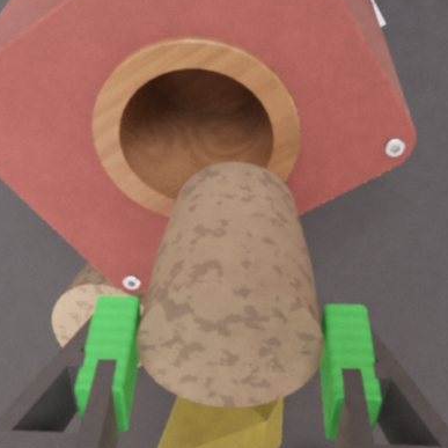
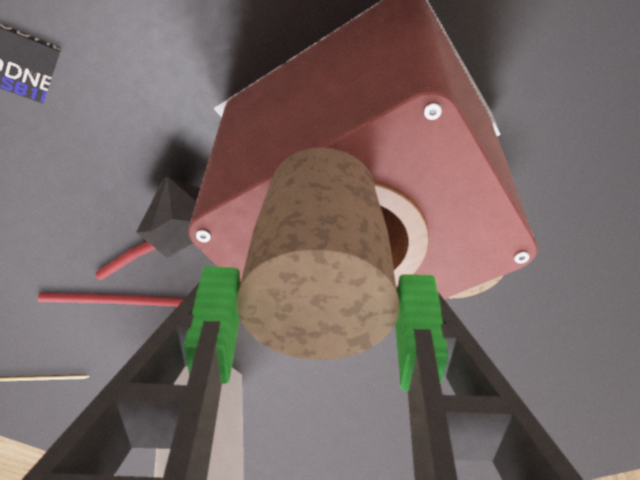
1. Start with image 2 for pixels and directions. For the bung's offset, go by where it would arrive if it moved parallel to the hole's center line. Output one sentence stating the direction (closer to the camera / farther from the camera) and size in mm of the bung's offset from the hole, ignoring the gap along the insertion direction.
The bung is 18.9 mm closer to the camera.
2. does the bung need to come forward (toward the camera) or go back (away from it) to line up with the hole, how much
back, 18.9 mm
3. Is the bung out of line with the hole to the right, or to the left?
left
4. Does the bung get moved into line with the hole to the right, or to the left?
right
